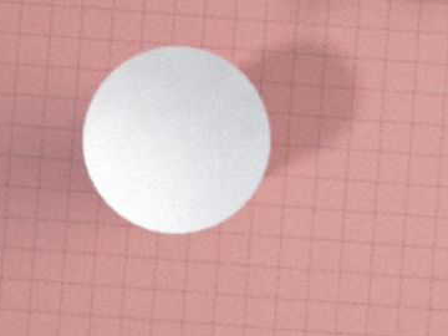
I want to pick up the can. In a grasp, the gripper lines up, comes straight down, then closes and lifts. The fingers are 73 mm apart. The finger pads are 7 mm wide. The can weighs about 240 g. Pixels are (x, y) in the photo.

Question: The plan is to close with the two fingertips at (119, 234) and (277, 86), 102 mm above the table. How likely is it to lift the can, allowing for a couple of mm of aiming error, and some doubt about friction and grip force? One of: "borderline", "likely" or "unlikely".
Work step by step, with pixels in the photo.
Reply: Way in: clear.
The fingers overlap it by 32 mm from their tips.
Width at the pads: 51 mm
Once gripped, the pads press on it about 5° from head-on.
Weight: about 240 g
Center of mass: (191, 147), 7 mm horizontally from the middle of where it's gripped
The pads can hold that.
Answer: likely
